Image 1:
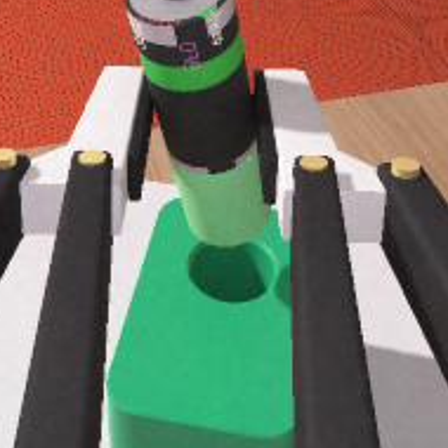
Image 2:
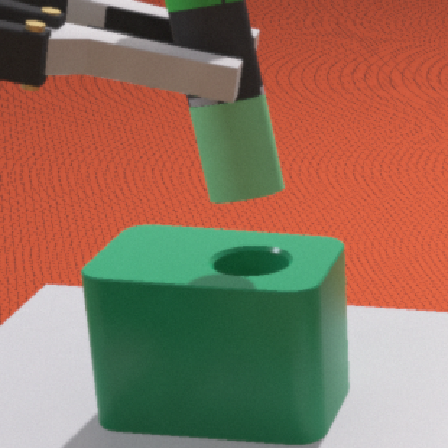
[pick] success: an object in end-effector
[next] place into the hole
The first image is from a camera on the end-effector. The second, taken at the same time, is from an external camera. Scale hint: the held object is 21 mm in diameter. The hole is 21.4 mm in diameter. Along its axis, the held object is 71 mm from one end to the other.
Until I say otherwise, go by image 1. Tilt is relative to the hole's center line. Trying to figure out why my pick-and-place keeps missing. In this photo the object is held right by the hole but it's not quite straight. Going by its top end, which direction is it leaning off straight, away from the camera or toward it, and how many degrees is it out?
Toward the camera, 11°
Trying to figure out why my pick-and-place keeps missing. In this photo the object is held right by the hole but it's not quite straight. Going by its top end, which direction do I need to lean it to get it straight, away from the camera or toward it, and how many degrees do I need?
Away from the camera, 11°
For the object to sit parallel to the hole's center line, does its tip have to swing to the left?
yes
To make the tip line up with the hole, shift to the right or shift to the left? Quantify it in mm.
right, 1.8 mm
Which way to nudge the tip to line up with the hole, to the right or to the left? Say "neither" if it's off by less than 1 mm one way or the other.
right
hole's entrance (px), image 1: (233, 265)
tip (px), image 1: (228, 210)
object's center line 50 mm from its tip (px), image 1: (194, 63)
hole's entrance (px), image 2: (251, 260)
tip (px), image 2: (247, 195)
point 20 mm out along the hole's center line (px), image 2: (246, 194)
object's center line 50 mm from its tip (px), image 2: (208, 15)
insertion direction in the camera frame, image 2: [-0.04, 0.90, 0.43]
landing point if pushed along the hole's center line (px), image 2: (251, 258)
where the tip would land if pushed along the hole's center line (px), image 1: (226, 265)
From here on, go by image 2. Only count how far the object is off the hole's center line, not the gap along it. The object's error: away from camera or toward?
Away from the camera.
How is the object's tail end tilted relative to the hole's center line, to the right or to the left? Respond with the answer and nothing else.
left
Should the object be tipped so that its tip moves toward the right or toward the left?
Its tip should move toward the left.
